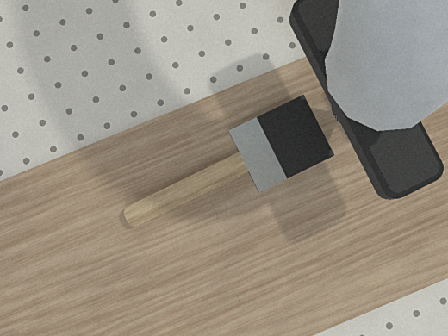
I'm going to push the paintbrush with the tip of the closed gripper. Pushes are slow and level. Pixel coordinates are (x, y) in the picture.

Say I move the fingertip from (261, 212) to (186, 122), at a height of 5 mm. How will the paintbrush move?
It slides, and turns clockwise by about 40° (seen from above).
